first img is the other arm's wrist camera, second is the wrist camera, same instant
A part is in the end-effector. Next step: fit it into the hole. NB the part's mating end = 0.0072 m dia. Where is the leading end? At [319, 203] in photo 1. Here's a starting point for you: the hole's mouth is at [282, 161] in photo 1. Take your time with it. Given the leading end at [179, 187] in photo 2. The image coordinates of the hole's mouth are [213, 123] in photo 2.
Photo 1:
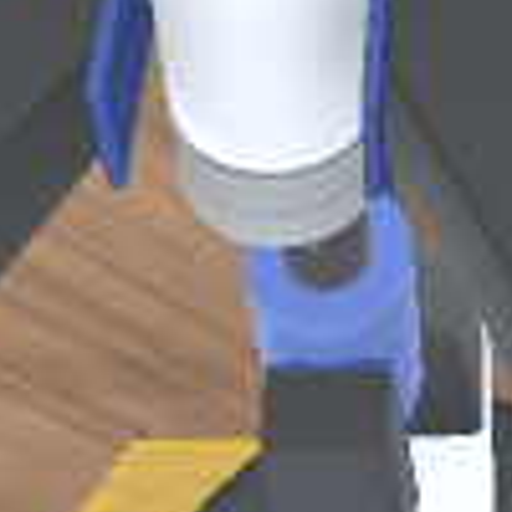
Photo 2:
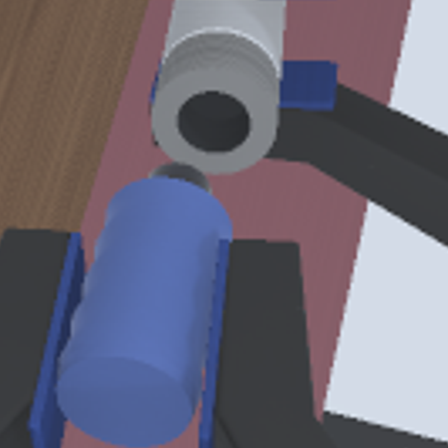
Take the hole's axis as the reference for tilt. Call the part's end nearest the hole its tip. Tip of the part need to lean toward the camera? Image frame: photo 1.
No

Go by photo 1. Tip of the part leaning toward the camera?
Yes

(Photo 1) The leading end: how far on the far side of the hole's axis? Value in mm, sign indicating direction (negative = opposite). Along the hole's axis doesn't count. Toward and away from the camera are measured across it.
2.7

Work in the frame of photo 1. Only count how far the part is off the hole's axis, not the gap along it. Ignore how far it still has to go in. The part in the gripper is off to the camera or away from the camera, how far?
Away from the camera, 2.7 mm.
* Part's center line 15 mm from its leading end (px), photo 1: [333, 300]
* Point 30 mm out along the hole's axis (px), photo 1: [303, 380]
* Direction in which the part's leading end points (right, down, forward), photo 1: [-0.02, -0.66, -0.75]
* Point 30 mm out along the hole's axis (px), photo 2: [188, 304]
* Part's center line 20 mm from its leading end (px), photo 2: [145, 318]
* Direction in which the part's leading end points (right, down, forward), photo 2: [0.15, -0.70, 0.70]
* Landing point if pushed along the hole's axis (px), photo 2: [187, 137]
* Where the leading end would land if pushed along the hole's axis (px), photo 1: [314, 126]

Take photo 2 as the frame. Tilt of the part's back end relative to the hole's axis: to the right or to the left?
Left
